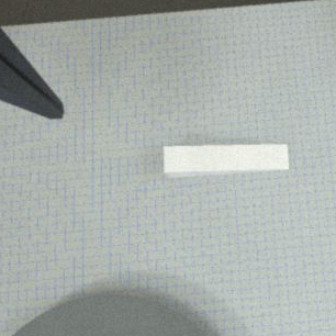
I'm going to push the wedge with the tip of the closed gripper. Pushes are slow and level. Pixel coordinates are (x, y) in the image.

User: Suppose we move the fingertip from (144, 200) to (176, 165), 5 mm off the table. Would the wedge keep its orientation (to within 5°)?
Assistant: No
